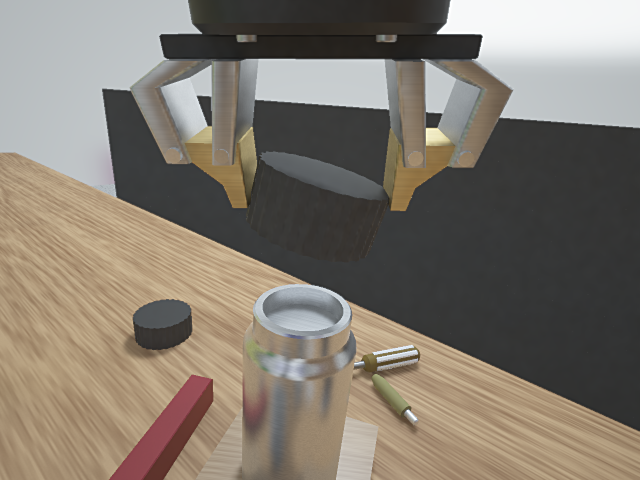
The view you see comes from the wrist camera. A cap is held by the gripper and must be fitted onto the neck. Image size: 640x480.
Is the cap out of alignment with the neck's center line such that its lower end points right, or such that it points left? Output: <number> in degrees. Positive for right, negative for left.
-12
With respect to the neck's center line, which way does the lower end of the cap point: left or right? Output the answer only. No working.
left
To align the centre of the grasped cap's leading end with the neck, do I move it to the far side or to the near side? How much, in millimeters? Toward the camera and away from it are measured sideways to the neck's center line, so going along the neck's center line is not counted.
5.1 mm to the far side
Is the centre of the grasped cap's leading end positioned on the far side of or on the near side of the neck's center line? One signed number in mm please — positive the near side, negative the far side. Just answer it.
5.1
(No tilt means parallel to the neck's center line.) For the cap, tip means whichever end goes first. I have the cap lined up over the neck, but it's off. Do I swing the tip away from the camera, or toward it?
Toward the camera.
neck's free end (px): (303,306)
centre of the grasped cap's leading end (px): (309,230)
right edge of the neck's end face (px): (350,310)
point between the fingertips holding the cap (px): (319,196)
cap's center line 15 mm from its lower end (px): (320,193)
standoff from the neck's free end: 37.7 mm
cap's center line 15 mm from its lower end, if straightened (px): (312,191)
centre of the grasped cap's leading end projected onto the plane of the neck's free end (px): (302,313)
